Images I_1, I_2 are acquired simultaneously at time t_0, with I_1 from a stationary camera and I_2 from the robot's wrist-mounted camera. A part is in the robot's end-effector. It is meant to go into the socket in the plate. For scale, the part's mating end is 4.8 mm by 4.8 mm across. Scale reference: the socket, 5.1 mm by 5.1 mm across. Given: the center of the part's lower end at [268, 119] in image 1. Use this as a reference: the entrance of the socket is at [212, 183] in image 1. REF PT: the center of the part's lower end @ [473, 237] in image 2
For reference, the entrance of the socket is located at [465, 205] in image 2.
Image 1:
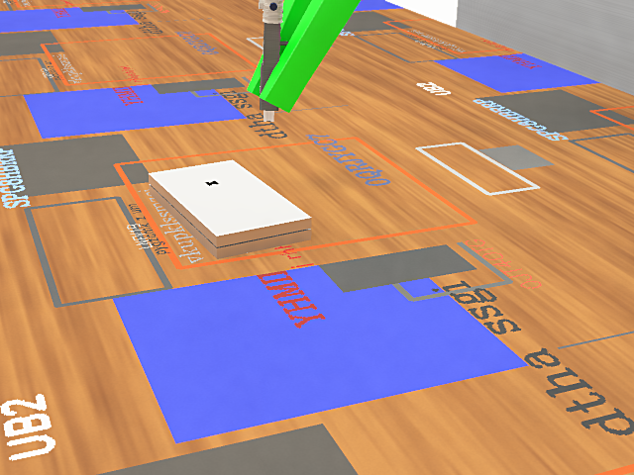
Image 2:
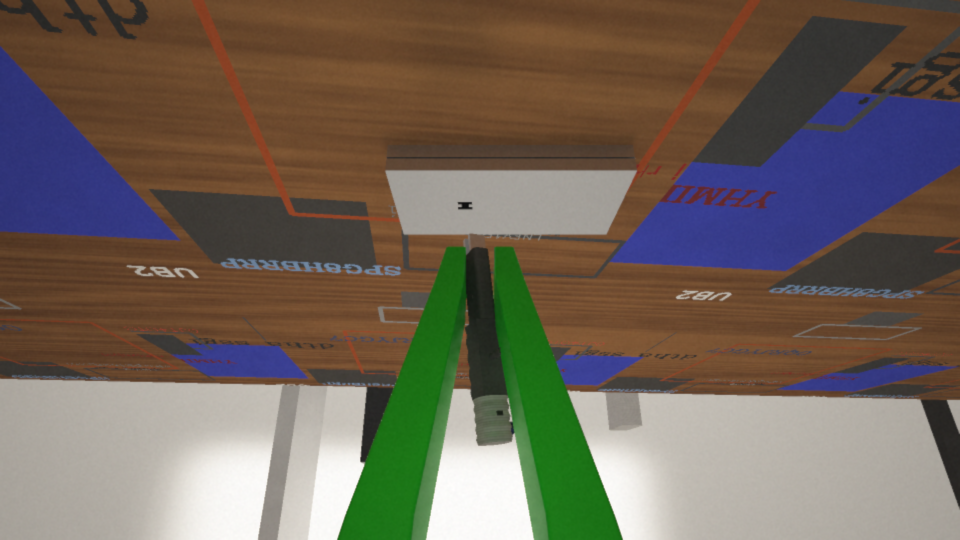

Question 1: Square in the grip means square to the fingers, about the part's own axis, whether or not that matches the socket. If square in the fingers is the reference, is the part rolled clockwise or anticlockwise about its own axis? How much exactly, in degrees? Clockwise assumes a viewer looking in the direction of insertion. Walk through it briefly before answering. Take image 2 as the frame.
Across its tip, its midline runs from [466, 236] to [480, 238]
Square in the fingers, that would run from [465, 238] to [481, 237]
So it's rolled about 25° clockwise
Answer: Clockwise, 25°
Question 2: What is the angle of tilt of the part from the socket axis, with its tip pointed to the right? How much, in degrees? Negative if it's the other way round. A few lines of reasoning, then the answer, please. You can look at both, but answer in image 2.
Tip at [473, 237]
50 mm back along its center line: [491, 409]
If it were straight, that would be at [472, 410]
The difference has a component of 18.8 px to the right
At about 3.9 px/mm, that's 18.8 / 3.9 = 4.8 mm
Its rear end leans asin(4.8 / 50) = 6° that way, so its tip points to the left
Answer: -6
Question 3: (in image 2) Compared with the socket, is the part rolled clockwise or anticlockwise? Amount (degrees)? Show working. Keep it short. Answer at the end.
Across its tip, its midline runs from [466, 236] to [480, 238]
Matched to the socket, that would run from [465, 238] to [481, 237]
So it's rolled about 25° clockwise
Answer: Clockwise, 25°
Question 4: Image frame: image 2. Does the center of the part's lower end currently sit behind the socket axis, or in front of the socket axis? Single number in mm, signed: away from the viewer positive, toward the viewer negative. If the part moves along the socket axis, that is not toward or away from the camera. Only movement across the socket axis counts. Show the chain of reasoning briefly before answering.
Image 2: tip at [473, 237], socket at [465, 205]
Image 1: tip at [268, 119], socket at [212, 183]
Let g be the gap along the axis, d the offset away from image 2's camera, and s the offset to the right in image 2
s ≈ 2.9 mm
In image 2 it looks 9.4 mm out along the axis: 0.85 g + 0.52 d = 9.4
In image 1 it looks 27.2 mm across the axis (right is positive): -0.94 d + 0.35 s = 27.2
Solving: g = 28.1 mm, d = -27.9 mm
Answer: -27.9
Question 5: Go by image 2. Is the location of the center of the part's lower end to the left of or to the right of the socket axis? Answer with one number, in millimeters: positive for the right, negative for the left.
2.9
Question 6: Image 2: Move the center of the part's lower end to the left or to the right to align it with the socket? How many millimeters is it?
Left, 2.9 mm
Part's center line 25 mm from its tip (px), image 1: [270, 68]
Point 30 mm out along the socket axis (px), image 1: [210, 121]
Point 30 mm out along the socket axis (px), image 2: [464, 280]
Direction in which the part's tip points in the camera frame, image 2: [-0.10, -0.91, 0.41]
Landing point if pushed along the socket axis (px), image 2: [474, 159]
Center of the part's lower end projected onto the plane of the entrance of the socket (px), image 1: [268, 176]
